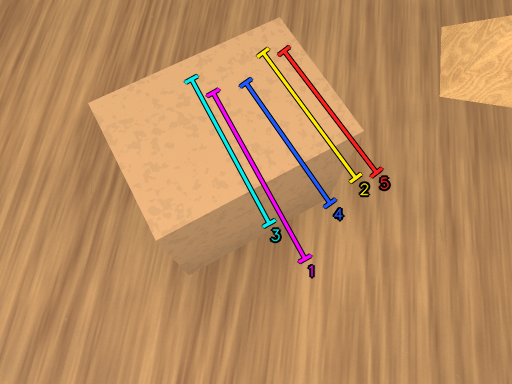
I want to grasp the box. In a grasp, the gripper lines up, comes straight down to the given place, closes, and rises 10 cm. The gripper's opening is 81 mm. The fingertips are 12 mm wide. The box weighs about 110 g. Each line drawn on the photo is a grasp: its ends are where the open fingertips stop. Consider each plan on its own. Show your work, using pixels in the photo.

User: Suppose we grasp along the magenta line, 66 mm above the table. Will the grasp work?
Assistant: Open fingertips: (213, 92) and (304, 258)
Way in: a finger hits the box at (197, 81).
Answer: No

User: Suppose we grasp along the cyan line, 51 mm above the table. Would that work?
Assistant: Open fingertips: (191, 79) and (269, 223)
Way in: clear.
The fingers overlap it by 27 mm from their tips.
Width at the pads: 63 mm
Once gripped, the pads press on it head-on.
Weight: about 110 g
Center of mass: (229, 158), 2 mm horizontally from the middle of where it's gripped
The pads can hold that.
Answer: Yes

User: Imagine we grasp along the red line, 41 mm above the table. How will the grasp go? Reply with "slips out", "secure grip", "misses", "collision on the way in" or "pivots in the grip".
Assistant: Open fingertips: (284, 51) and (376, 172)
Way in: clear.
Between the pads: nothing. They close 4 mm to the side of it.
Answer: misses
